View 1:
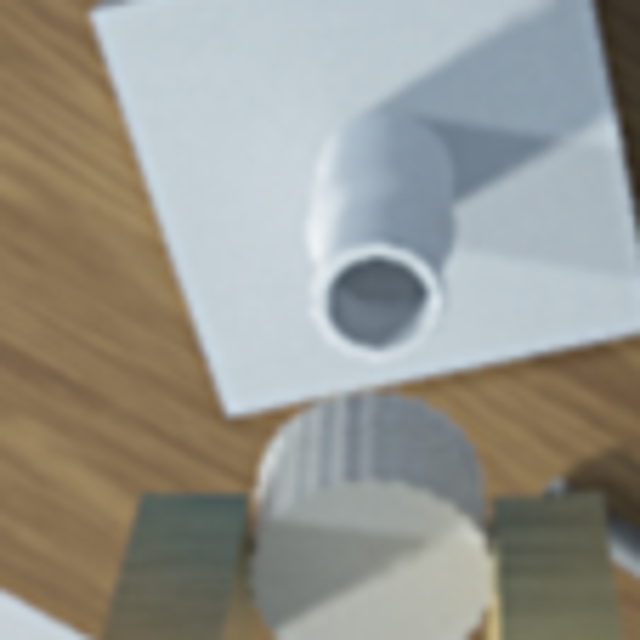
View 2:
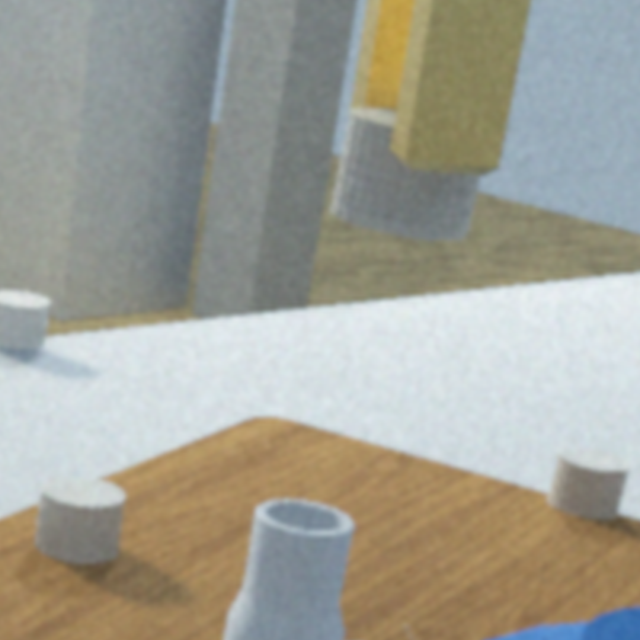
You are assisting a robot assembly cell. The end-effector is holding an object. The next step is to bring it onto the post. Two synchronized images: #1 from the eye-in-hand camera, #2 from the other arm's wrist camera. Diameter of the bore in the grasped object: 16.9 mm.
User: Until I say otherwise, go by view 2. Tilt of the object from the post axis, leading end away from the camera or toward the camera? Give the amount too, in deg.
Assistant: Away, 1°
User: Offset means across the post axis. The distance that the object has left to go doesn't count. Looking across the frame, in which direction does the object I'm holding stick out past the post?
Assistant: To the right.
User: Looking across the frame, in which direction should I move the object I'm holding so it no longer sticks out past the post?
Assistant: To the left.
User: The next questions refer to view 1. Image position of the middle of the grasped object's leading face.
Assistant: (371, 487)
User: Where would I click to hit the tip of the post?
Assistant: (378, 303)
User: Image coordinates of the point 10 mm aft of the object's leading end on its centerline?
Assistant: (371, 550)
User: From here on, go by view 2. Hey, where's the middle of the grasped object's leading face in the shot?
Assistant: (398, 222)
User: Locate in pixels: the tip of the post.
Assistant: (304, 516)
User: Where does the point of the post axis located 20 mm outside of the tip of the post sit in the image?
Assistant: (325, 397)
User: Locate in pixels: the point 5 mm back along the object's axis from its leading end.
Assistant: (406, 188)
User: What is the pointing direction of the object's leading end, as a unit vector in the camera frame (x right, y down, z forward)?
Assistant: [-0.15, 0.88, 0.45]
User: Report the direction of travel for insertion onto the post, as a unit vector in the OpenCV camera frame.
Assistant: [-0.12, 0.89, 0.43]
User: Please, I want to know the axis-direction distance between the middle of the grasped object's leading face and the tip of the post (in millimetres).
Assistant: 48.0 mm
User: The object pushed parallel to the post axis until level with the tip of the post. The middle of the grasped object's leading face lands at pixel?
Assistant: (343, 521)
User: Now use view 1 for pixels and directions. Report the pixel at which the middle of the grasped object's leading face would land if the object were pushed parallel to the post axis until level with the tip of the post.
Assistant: (382, 257)
